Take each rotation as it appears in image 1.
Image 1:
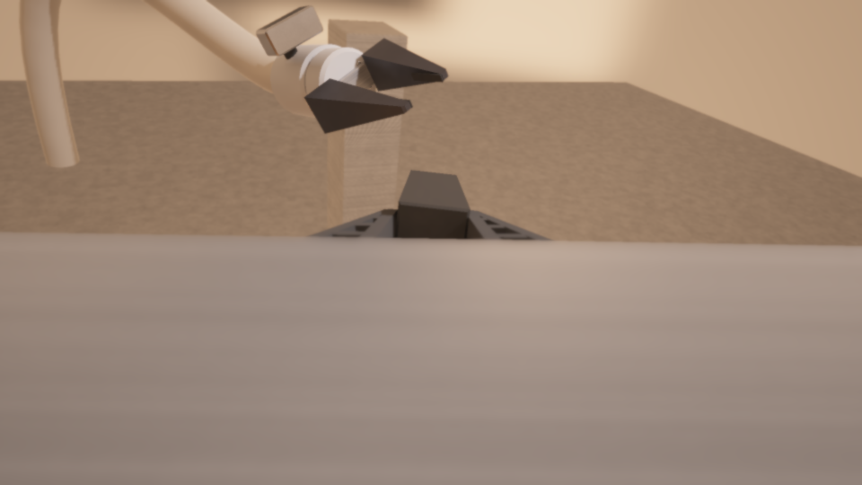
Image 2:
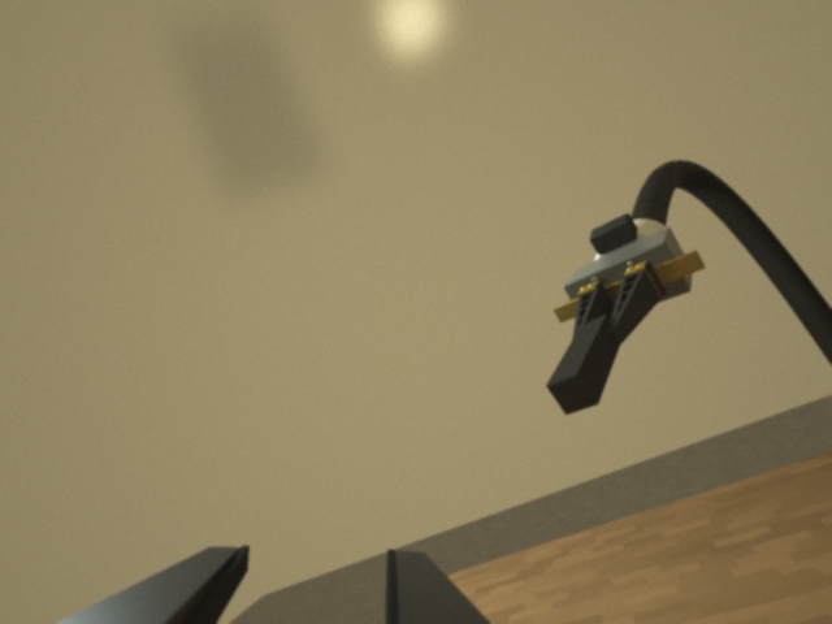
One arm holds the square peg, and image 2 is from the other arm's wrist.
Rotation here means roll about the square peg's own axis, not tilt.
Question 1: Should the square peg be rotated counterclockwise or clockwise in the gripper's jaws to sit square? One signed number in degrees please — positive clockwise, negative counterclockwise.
-6
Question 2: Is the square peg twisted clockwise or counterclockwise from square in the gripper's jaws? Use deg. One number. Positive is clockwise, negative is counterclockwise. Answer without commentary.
6
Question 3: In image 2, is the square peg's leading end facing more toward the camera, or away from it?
toward
